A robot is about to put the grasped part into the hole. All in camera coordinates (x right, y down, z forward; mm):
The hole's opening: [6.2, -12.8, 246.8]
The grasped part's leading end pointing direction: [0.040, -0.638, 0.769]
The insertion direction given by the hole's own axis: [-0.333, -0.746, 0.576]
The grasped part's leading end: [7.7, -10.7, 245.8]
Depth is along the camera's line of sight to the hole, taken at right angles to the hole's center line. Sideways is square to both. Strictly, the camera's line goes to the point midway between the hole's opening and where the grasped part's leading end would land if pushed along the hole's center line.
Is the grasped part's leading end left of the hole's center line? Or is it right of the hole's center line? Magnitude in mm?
0 mm
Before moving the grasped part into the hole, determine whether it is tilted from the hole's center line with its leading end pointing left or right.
Right
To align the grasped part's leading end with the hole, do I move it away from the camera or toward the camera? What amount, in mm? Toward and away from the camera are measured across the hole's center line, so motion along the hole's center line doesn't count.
Toward, 1 mm
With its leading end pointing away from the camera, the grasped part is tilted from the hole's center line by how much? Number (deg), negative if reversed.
19
